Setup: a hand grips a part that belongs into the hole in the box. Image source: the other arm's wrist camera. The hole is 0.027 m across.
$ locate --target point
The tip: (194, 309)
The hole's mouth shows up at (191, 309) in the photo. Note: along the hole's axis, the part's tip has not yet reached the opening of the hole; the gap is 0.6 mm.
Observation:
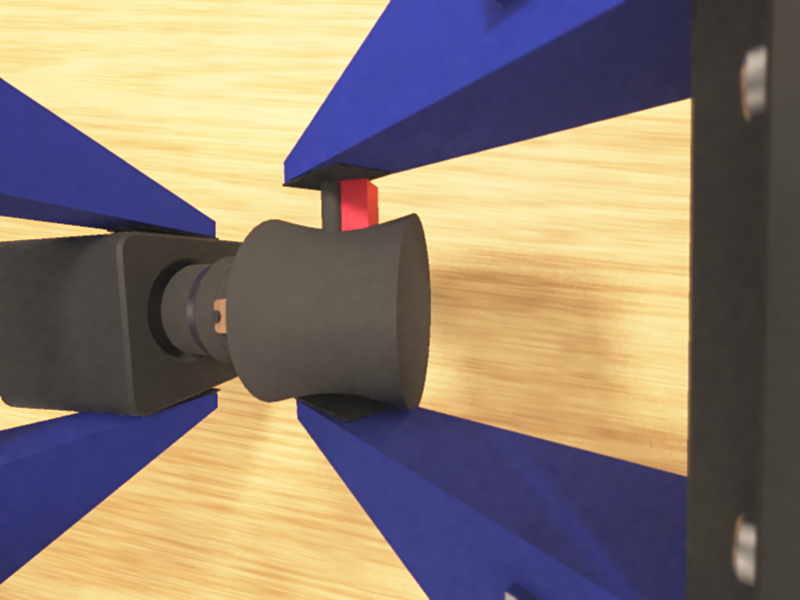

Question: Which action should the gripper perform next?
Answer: It's lined up and straight, so guide it straight in.

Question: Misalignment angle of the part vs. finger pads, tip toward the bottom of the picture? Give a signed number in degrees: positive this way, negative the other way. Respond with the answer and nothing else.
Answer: -1

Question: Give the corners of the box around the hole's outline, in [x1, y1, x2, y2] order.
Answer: [150, 262, 223, 358]

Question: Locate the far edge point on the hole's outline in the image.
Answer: (223, 309)

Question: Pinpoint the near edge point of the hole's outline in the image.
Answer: (150, 310)

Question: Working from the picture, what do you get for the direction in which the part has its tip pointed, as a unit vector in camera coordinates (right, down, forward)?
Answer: [-0.98, 0.00, 0.21]

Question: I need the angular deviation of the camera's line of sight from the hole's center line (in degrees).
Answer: 49

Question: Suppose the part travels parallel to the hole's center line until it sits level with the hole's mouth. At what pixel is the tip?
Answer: (192, 309)
